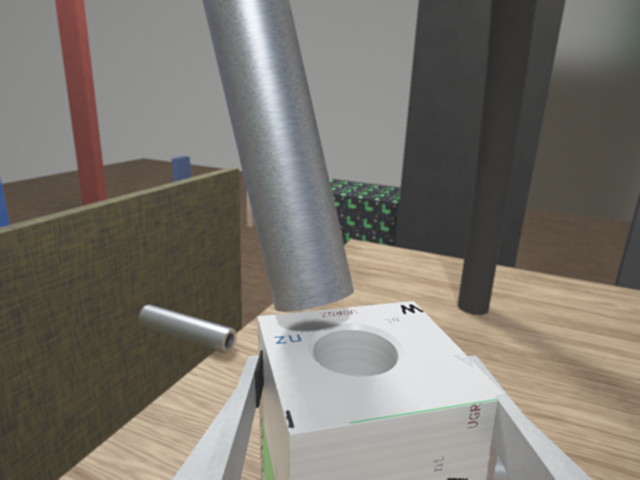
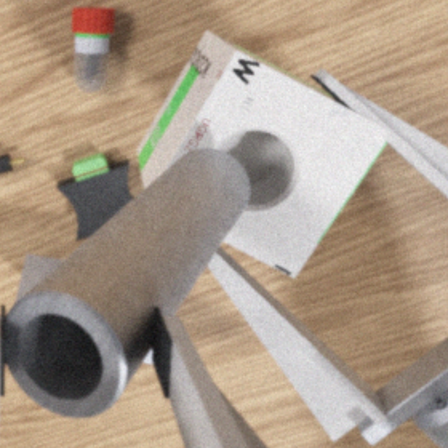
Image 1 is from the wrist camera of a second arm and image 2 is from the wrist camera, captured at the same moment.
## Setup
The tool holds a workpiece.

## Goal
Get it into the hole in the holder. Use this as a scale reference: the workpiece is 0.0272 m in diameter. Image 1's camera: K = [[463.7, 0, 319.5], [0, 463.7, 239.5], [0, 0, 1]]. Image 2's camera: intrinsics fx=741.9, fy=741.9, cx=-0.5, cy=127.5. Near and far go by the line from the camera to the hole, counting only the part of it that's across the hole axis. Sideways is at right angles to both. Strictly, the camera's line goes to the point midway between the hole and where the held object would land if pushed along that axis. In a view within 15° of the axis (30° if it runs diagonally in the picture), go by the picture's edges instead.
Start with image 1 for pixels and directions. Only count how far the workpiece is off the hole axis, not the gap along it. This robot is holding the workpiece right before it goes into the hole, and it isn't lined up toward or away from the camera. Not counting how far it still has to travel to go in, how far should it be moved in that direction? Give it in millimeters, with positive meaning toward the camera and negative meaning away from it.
+9.7 mm

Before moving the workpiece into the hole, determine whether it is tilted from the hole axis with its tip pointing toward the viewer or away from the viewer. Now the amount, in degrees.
Toward, 15 deg

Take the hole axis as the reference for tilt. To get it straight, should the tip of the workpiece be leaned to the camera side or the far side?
Lean it 15° to the far side.

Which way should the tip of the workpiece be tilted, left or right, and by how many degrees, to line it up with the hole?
Left, 15 degrees

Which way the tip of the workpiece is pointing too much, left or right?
It points too much to the right.

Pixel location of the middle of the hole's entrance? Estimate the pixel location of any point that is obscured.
x=355, y=347

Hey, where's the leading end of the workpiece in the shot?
x=314, y=299

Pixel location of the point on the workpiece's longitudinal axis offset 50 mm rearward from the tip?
x=280, y=152

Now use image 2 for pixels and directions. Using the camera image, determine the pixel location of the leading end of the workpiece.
x=208, y=186

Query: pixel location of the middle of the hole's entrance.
x=254, y=169

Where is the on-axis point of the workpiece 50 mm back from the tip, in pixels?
x=165, y=236

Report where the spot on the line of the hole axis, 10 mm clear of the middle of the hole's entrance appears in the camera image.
x=260, y=178

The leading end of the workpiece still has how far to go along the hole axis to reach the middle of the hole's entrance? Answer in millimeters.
11.5 mm

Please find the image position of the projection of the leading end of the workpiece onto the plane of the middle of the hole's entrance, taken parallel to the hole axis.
x=204, y=177

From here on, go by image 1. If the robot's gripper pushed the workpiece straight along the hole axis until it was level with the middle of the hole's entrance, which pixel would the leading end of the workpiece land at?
x=313, y=329

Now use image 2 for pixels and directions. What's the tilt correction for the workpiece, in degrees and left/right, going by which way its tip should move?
18° left
